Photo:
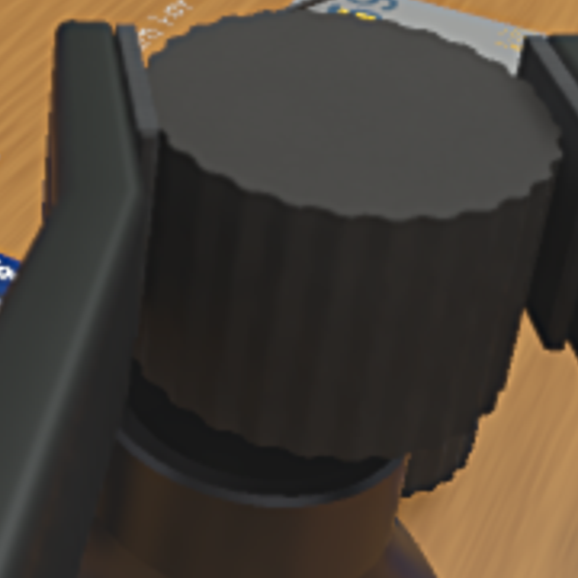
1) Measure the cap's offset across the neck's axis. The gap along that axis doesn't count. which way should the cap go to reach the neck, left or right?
left
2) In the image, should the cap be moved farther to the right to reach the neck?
No
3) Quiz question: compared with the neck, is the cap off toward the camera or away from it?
Away from it
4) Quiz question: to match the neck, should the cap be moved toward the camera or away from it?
Toward it
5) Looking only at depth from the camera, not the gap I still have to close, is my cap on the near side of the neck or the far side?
It's on the far side.
